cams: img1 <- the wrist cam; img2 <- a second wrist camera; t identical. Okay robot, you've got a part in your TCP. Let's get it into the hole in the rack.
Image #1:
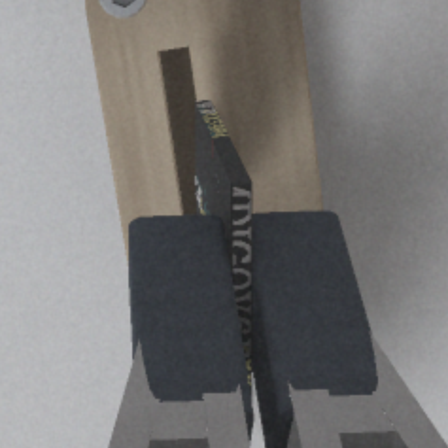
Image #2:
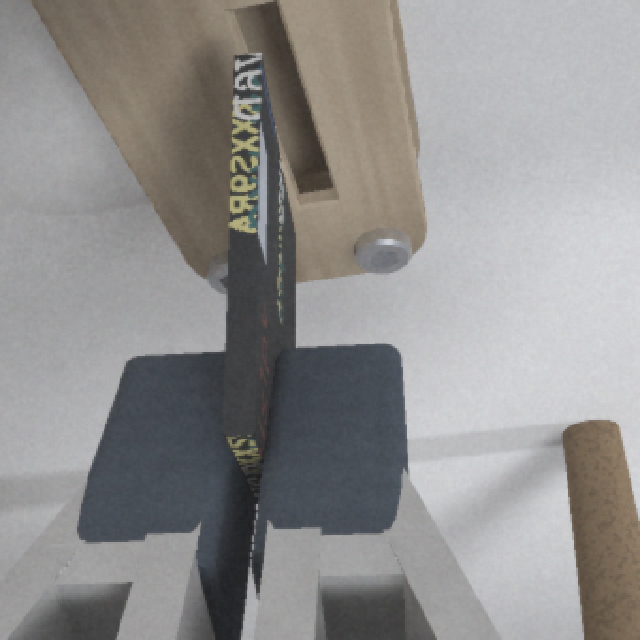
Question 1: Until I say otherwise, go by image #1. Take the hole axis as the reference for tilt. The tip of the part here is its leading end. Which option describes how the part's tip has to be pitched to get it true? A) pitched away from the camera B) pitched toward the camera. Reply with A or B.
B

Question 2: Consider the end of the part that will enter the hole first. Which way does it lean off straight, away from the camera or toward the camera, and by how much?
Away from the camera, 2.2°

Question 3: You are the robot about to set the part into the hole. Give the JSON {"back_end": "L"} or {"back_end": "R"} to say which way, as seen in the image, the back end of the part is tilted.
{"back_end": "R"}

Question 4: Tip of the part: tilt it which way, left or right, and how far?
1.6° to the right

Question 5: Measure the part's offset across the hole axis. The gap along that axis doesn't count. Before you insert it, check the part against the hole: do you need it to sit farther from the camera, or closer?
Closer

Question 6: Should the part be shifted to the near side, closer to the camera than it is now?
Yes

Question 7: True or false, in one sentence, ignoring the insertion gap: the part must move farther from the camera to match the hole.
False, it must not move farther from the camera.

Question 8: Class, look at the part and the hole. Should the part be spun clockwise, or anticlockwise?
anticlockwise
